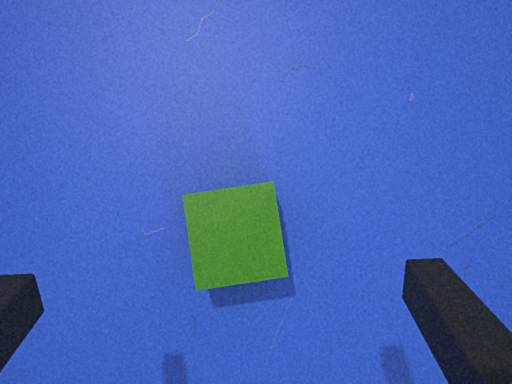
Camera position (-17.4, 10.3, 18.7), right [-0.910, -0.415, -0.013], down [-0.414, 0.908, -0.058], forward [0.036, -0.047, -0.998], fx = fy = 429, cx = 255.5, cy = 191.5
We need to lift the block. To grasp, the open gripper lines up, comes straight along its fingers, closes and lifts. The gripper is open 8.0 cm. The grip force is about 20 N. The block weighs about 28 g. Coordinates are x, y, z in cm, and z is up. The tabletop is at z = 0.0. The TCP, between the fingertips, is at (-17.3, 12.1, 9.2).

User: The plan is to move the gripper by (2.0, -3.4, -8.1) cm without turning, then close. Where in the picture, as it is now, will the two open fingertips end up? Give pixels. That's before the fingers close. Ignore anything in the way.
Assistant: (133, 162) and (326, 155)

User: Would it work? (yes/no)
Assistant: no
